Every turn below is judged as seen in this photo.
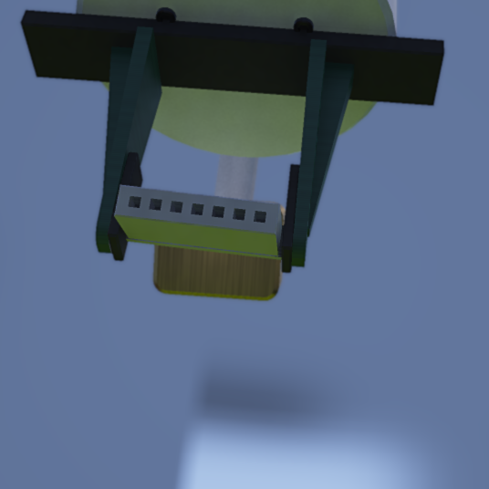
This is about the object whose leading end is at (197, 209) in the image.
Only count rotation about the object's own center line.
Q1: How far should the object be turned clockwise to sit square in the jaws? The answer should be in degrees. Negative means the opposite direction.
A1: -3
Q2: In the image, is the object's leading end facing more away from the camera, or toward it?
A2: toward
